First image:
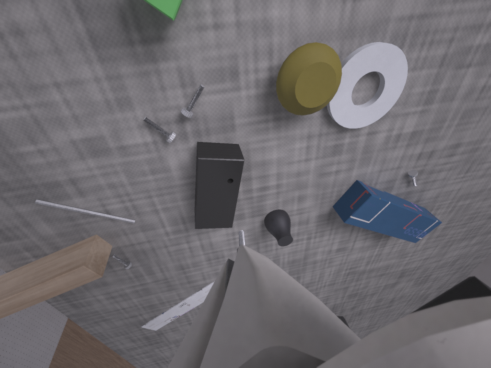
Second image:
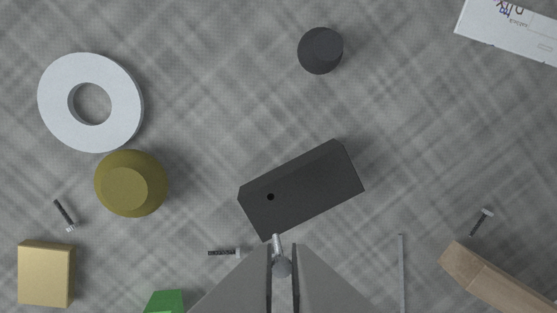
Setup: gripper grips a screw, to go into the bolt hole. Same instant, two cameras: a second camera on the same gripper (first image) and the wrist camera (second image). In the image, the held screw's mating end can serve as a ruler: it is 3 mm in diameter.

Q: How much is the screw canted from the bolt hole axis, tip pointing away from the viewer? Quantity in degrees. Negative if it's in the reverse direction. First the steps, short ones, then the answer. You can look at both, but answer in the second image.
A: If it were straight, the screw would be seen about 27° from end-on
It's seen about 34° from end-on
Its tail end leans 34 - 27 = 7° away from the viewer, so its tip points toward the viewer
Answer: -7
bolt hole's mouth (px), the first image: [230, 180]
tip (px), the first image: [241, 232]
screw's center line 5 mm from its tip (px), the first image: [241, 239]
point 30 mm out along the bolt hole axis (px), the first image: [237, 212]
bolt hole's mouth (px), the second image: [270, 196]
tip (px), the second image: [275, 236]
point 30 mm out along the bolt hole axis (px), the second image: [272, 220]
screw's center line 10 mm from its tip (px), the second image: [278, 251]
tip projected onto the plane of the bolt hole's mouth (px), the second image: [271, 197]
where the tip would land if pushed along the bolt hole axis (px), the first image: [229, 181]
